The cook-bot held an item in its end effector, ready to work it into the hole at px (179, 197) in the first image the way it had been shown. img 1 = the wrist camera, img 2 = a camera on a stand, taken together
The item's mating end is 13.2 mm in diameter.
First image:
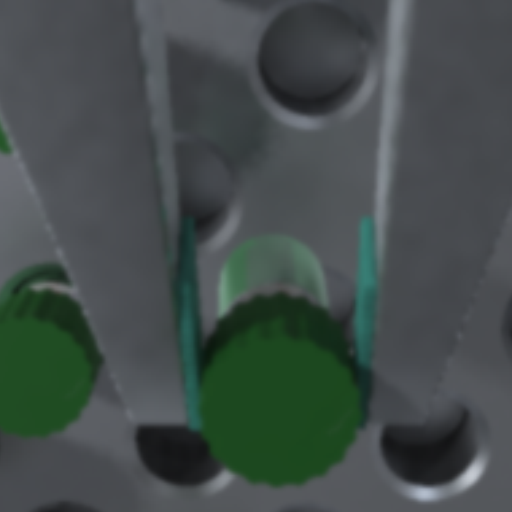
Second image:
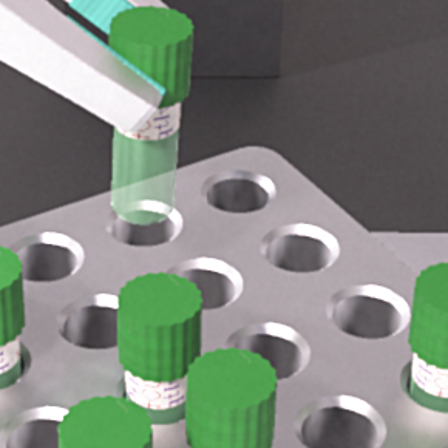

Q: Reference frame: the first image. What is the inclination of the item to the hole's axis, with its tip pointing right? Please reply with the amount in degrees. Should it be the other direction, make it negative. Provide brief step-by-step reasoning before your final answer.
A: Tip at x=272, y=283
30 mm back along its center line: x=277, y=365
If it were straight, that would be at x=271, y=354
The difference has a component of 5.4 px right
At about 9.22 px/mm, that's 5.4 / 9.22 = 0.6 mm
Its rear end leans asin(0.6 / 30) = 1° that way, so its tip points left
=> -1

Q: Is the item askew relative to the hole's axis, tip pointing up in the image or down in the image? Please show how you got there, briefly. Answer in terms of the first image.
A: Tip at x=272, y=283
30 mm back along its center line: x=277, y=365
If it were straight, that would be at x=271, y=354
The difference has a component of 11.0 px down in the image
At about 8.82 px/mm, that's 11.0 / 8.82 = 1.2 mm
Its rear end leans asin(1.2 / 30) = 2° that way, so its tip points up in the image
=> Up

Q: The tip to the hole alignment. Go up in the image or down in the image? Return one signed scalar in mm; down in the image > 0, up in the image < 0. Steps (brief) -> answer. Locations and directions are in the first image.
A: Tip at x=272, y=283, hole at x=179, y=197
Gap along the axis ≈ 22.0 mm
Pushed straight in, it lands at x=272, y=242
Its miss has a component of 45.5 px down in the image
Scale that way ≈ 7.13 px/mm
Offset = 45.5 / 7.13 = 6.4 mm
=> -6.4

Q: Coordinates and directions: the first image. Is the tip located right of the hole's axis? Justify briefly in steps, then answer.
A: Tip at x=272, y=283, hole at x=179, y=197
Gap along the axis ≈ 22.0 mm
Pushed straight in, it lands at x=272, y=242
Its miss has a component of 92.1 px right
Scale that way ≈ 7.17 px/mm
Offset = 92.1 / 7.17 = 12.8 mm
=> Yes

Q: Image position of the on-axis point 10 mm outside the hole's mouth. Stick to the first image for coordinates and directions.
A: x=175, y=212

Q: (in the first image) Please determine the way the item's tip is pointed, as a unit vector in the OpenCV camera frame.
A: [-0.03, -0.43, 0.90]

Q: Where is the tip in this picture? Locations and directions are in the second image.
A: x=142, y=208

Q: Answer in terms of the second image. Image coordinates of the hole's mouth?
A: x=98, y=321

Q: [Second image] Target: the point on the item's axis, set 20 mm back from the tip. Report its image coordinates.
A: x=146, y=128

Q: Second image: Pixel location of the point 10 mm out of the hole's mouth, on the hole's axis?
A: x=97, y=285

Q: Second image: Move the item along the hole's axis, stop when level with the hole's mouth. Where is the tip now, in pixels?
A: x=142, y=289
